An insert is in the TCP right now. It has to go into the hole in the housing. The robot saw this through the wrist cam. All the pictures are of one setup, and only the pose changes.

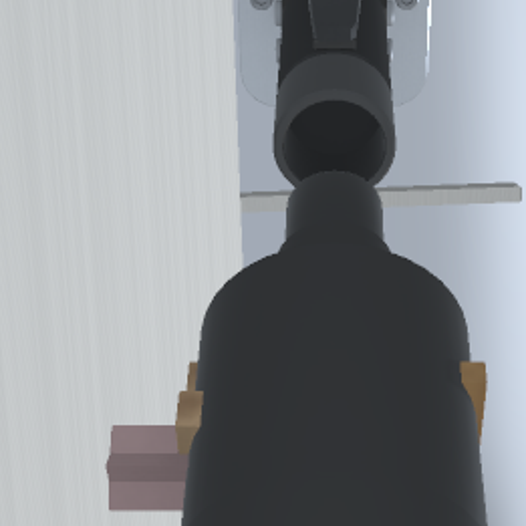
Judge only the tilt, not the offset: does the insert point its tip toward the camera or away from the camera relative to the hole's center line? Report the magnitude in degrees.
toward, 9.9°

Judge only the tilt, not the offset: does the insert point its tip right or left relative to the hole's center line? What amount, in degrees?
right, 0.1°

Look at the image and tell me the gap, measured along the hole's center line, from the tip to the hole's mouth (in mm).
16.9 mm

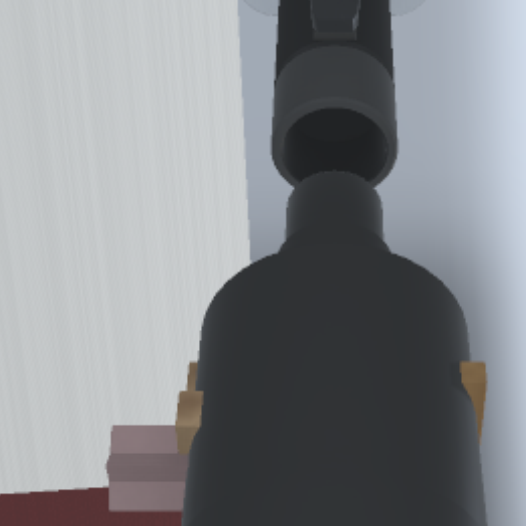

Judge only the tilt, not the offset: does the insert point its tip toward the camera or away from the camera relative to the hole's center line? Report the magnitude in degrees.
away, 0.2°

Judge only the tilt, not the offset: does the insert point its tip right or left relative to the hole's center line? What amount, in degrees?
right, 0.1°

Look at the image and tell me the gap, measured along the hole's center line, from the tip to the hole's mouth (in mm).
11.6 mm

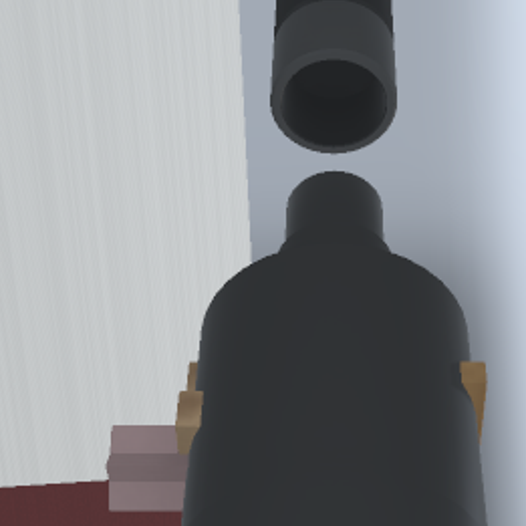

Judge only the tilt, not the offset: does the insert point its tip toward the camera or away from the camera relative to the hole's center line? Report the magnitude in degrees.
0.0°

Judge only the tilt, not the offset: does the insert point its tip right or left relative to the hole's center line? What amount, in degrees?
0.0°

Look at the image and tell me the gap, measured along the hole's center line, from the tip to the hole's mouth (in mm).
15.9 mm

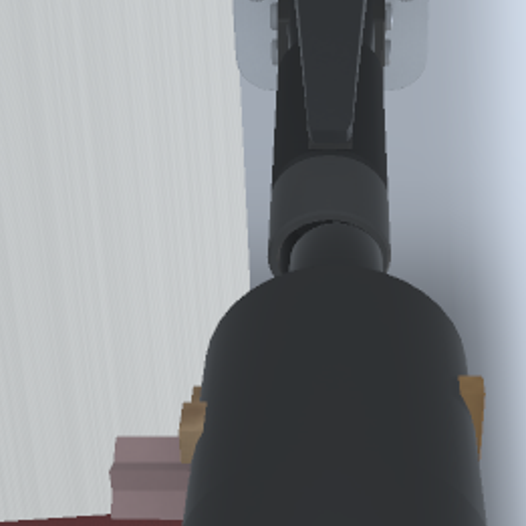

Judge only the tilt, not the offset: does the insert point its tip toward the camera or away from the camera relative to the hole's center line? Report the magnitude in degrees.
away, 9.0°

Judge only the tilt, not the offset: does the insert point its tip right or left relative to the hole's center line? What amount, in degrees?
right, 0.2°

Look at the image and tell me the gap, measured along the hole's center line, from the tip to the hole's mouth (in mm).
6.4 mm

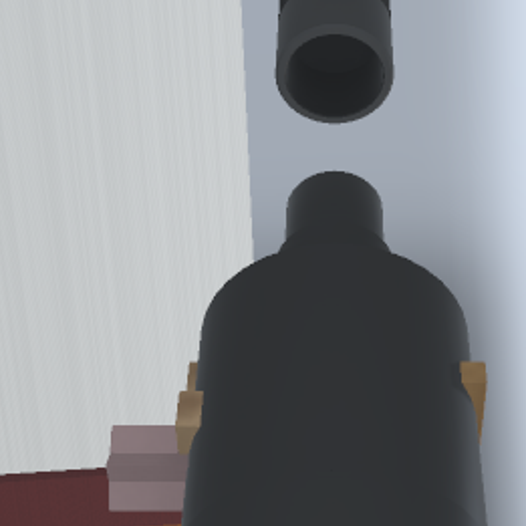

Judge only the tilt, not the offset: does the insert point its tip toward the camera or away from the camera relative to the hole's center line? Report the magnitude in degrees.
0.0°

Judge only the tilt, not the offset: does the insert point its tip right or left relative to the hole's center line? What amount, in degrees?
0.0°

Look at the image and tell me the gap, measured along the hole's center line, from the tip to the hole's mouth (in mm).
29.6 mm

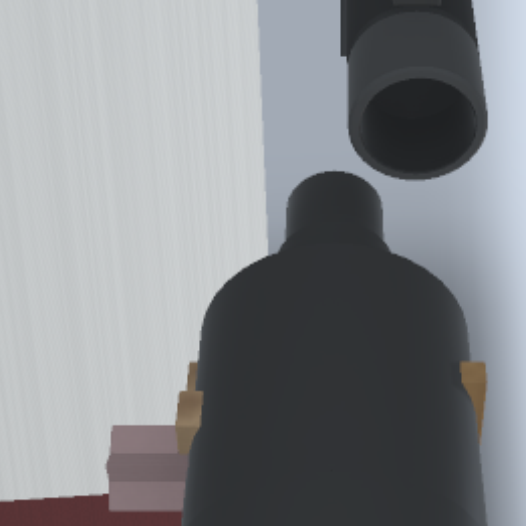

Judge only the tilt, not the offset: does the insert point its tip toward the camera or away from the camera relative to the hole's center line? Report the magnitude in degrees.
0.0°

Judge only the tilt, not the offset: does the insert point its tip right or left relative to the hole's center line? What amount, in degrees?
0.0°

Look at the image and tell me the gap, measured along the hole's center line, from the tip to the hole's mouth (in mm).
0.1 mm

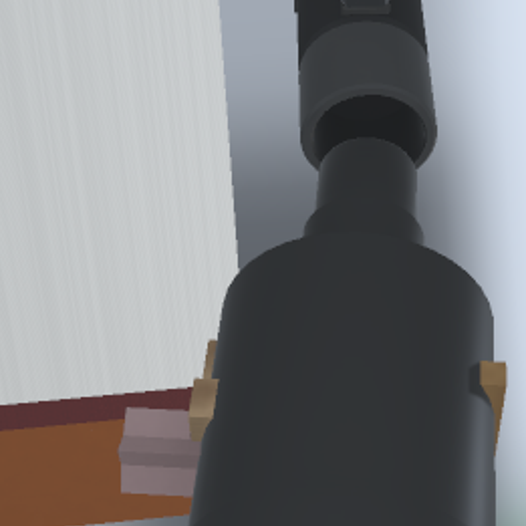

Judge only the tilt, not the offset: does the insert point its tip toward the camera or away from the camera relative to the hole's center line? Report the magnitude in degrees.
toward, 0.3°

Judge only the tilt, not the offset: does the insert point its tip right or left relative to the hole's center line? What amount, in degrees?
right, 5.7°

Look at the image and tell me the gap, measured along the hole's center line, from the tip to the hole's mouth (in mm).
2.8 mm

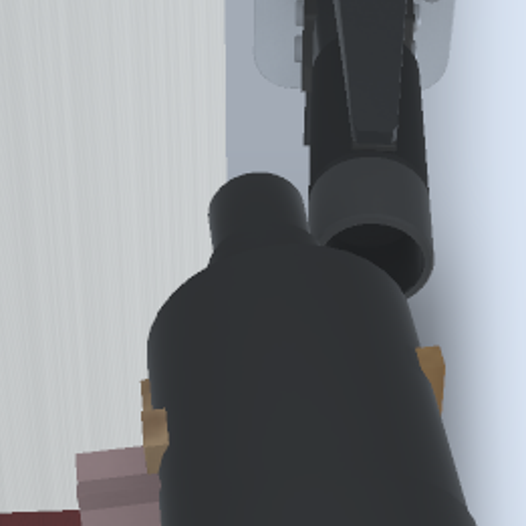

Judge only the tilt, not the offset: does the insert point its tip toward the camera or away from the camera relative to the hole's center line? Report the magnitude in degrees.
toward, 0.2°

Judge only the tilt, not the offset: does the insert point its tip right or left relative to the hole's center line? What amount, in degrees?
left, 9.2°

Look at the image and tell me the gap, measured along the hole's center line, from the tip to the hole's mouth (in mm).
2.1 mm
